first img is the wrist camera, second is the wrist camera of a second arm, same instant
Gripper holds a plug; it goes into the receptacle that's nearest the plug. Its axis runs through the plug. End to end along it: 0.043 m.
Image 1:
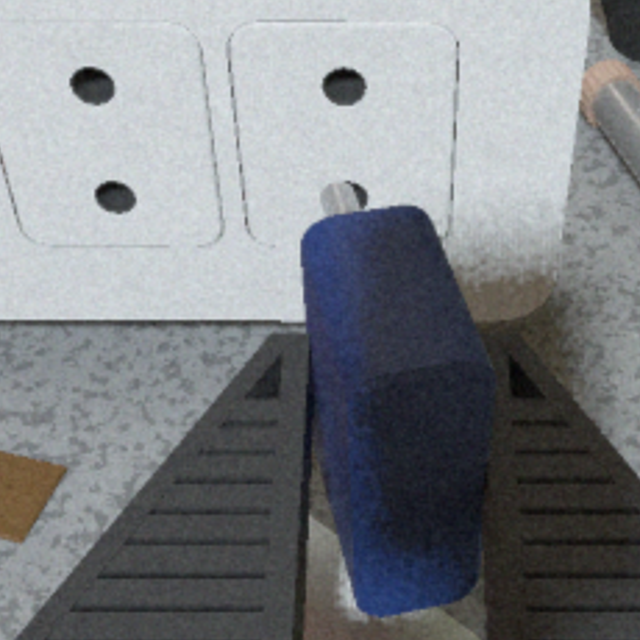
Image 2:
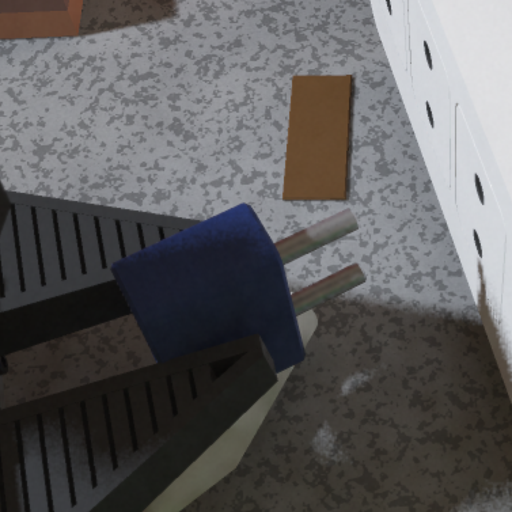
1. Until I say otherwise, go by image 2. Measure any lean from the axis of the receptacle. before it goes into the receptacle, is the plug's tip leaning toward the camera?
no

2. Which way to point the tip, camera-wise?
Toward the camera.

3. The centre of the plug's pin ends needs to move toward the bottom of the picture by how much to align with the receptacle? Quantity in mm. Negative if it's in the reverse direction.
0.4

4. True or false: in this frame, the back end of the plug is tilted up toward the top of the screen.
False

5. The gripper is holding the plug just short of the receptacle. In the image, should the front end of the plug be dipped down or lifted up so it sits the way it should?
down

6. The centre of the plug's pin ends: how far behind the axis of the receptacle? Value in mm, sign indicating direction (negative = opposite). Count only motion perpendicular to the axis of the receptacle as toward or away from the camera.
0.0

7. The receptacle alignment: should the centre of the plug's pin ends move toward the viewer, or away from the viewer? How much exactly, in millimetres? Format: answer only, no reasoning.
0.0 mm
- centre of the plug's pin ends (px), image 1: (338, 252)
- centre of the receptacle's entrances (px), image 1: (346, 144)
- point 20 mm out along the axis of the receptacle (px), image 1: (342, 235)
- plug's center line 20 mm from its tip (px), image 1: (373, 359)
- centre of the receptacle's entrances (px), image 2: (478, 217)
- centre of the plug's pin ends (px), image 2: (359, 245)
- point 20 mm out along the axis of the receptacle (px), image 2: (378, 242)
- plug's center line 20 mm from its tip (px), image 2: (264, 291)
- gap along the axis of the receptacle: 23.8 mm
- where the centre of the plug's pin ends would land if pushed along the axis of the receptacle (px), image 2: (478, 215)
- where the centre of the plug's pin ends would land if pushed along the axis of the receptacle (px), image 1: (343, 143)

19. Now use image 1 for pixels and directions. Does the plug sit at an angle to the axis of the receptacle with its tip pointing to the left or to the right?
left
